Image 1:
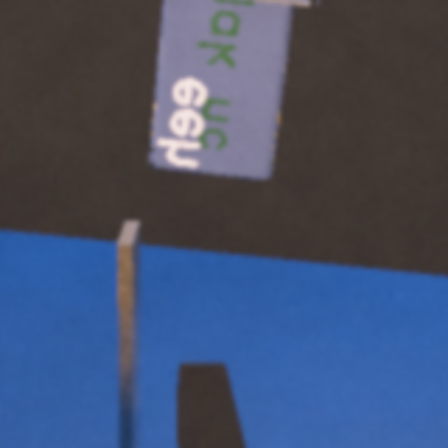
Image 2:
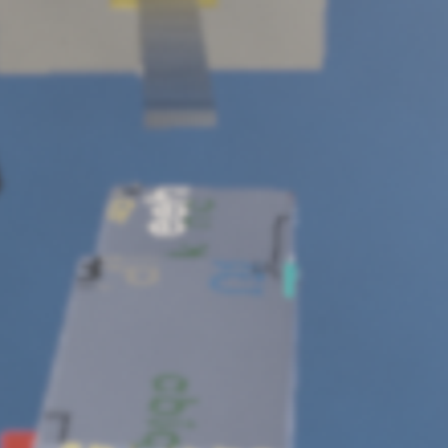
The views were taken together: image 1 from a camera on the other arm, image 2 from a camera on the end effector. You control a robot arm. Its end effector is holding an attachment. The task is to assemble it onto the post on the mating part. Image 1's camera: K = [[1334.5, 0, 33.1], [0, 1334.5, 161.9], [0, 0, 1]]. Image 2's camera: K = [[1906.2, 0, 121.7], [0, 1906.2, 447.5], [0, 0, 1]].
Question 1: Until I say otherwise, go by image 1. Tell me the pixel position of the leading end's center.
x=215, y=139
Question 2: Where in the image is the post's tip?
x=128, y=232
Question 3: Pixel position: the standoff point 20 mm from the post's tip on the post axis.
x=127, y=63
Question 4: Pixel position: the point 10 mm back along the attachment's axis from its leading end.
x=224, y=56
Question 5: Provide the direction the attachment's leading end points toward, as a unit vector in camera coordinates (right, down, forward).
[-0.04, 0.90, 0.43]
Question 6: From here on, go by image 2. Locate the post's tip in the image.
x=180, y=119
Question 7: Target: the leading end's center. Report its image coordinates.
x=202, y=243
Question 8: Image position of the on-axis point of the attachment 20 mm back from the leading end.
x=188, y=342
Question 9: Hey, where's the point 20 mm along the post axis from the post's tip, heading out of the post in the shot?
x=188, y=188
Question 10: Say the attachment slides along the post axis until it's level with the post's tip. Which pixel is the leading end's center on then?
x=197, y=203
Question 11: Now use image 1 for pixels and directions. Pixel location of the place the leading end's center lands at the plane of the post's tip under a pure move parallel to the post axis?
x=213, y=230
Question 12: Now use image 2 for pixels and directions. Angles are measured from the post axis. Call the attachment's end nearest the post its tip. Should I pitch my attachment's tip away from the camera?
Yes.
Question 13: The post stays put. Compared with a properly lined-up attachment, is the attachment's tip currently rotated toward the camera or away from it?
The tip is rotated 4° toward the camera.
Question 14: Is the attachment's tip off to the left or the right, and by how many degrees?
The right, 7°
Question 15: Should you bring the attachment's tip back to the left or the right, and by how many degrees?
The left, 7°
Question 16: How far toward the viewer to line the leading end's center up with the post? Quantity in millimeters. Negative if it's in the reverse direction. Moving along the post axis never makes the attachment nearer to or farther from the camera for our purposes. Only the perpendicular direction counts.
9.7
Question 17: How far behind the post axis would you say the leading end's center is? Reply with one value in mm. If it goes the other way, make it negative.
9.7
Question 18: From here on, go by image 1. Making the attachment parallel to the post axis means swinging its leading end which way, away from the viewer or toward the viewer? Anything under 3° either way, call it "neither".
Toward
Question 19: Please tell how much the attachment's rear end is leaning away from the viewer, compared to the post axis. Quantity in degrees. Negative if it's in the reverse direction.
-7
